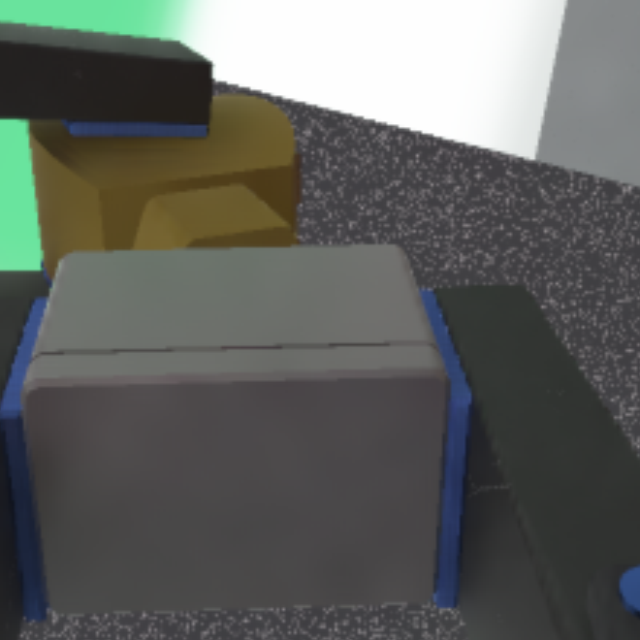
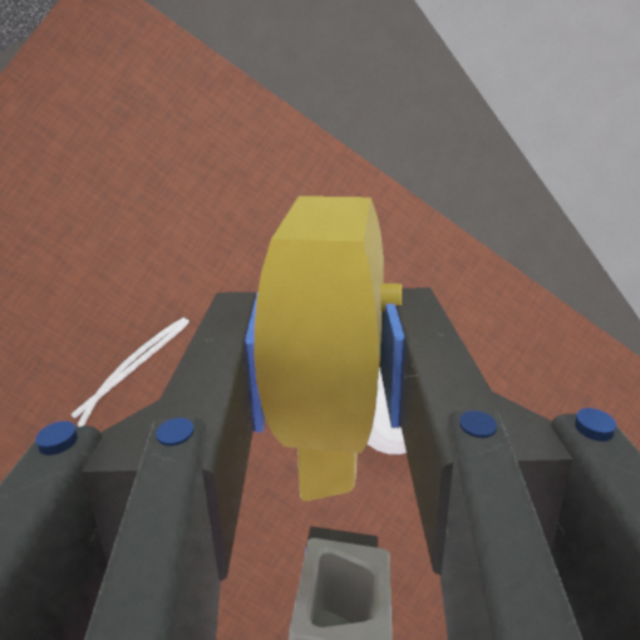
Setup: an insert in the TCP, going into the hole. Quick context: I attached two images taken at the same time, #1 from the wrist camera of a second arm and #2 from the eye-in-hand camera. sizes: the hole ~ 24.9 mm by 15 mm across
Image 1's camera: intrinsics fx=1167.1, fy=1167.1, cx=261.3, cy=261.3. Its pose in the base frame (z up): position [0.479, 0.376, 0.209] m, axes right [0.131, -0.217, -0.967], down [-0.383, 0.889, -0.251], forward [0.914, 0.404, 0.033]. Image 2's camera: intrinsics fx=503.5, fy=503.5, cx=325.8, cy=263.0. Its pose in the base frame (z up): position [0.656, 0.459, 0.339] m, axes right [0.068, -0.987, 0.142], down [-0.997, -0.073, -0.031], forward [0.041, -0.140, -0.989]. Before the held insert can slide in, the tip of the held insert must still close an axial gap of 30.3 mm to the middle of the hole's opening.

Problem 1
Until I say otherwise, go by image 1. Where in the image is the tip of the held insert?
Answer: (241,277)
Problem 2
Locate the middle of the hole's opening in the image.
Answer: (235,352)
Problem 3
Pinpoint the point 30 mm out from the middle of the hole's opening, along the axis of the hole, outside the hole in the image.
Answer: (232,231)
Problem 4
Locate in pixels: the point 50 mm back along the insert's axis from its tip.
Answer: (148,173)
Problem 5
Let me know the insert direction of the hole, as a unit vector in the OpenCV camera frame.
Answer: [0.03, 0.42, -0.91]
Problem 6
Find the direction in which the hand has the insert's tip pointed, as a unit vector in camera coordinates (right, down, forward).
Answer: [0.32, 0.32, -0.89]
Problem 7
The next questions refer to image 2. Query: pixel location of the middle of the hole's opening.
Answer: (345,586)
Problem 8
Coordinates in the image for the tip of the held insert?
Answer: (331,467)
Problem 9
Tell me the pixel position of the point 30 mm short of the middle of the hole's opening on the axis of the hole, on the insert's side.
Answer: (356,474)
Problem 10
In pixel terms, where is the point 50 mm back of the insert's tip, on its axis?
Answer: (328,283)
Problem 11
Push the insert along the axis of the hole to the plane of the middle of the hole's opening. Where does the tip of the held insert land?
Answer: (320,579)
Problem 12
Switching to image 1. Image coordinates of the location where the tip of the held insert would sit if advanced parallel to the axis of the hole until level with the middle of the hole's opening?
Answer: (245,407)
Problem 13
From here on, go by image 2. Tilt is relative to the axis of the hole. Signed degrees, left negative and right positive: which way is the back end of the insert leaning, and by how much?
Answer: -5°
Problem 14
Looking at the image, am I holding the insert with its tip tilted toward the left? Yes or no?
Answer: No
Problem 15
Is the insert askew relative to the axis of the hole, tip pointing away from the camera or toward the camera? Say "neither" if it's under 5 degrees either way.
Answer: away
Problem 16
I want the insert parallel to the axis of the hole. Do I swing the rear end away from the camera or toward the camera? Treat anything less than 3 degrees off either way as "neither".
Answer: away
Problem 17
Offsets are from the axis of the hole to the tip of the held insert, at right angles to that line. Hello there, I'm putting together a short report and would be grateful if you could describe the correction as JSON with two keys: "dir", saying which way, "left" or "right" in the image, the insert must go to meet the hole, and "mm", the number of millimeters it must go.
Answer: {"dir": "right", "mm": 6.3}
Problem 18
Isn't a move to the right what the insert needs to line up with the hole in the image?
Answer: Yes
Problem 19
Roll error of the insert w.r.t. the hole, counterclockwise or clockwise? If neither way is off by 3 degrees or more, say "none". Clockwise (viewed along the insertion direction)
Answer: none
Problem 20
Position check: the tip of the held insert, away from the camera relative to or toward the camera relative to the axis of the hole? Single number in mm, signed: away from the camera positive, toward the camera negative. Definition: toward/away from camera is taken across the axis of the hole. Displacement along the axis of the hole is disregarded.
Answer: 1.0
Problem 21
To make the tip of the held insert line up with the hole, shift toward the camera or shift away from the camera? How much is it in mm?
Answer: toward, 1.0 mm
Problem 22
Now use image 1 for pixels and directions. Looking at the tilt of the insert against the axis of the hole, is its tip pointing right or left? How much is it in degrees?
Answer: right, 17 degrees
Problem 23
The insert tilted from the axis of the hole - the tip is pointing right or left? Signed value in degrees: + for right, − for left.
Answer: 17
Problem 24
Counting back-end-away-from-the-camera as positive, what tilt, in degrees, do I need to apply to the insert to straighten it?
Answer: -4 degrees
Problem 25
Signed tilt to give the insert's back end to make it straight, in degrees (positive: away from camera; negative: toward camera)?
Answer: -4°
